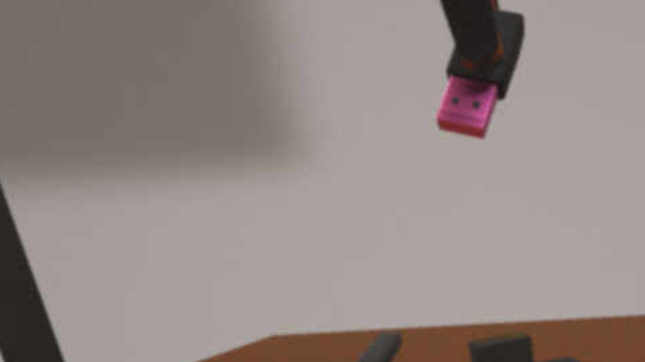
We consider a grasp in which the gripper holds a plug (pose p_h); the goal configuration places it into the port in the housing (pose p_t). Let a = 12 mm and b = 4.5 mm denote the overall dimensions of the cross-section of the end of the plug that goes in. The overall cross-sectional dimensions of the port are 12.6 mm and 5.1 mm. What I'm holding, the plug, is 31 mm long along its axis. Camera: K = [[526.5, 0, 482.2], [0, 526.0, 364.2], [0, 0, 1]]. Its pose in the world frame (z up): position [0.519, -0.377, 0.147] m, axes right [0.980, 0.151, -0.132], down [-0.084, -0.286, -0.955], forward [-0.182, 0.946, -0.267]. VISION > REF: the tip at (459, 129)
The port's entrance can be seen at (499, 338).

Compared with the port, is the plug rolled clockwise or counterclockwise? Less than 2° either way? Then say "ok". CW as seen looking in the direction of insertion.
Clockwise
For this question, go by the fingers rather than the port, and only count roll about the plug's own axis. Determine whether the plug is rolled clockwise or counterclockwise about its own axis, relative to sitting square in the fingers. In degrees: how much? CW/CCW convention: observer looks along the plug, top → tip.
11.8° clockwise
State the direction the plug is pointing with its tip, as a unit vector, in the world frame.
[-0.35, -0.44, -0.83]
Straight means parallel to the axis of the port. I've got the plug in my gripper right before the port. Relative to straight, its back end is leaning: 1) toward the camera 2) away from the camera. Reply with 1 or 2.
2
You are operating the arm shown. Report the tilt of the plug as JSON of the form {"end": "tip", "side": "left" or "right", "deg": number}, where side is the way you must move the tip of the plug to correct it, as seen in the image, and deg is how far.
{"end": "tip", "side": "right", "deg": 24.9}
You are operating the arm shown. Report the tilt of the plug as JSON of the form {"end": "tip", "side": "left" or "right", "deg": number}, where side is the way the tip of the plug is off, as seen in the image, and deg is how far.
{"end": "tip", "side": "left", "deg": 24.9}
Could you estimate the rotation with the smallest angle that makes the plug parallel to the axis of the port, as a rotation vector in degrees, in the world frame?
[27, -22, 0]
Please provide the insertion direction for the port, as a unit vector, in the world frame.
[0.00, 0.00, -1.00]
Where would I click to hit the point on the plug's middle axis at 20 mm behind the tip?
(484, 58)
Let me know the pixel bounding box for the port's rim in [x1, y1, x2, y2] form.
[474, 332, 524, 344]
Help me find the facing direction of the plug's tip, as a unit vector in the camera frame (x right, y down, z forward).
[-0.31, 0.94, -0.13]
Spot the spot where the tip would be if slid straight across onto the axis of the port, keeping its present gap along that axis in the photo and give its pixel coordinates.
(472, 126)
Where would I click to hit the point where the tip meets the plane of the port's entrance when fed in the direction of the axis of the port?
(487, 338)
